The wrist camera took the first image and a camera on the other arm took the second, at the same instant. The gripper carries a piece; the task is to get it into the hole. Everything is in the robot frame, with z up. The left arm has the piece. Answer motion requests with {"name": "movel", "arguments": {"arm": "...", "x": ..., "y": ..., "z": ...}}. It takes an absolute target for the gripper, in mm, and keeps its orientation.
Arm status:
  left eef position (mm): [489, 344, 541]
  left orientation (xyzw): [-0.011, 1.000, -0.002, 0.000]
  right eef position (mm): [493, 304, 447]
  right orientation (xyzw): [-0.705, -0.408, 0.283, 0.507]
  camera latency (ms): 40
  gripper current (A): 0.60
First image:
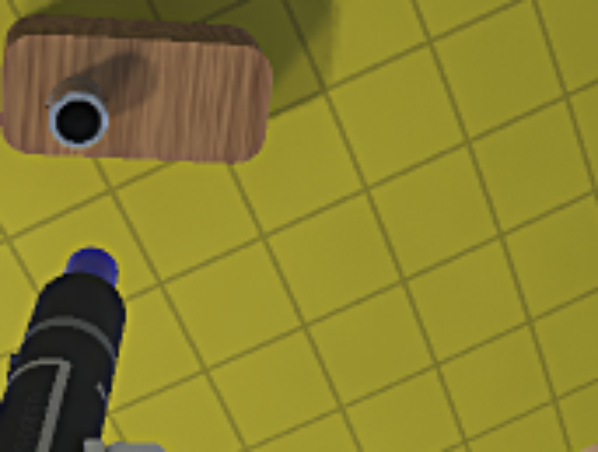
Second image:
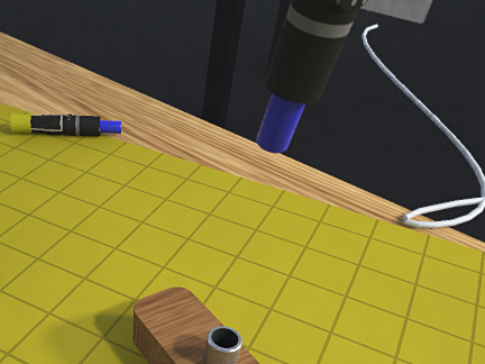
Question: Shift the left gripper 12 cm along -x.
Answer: {"name": "movel", "arguments": {"arm": "left", "x": 369, "y": 344, "z": 541}}
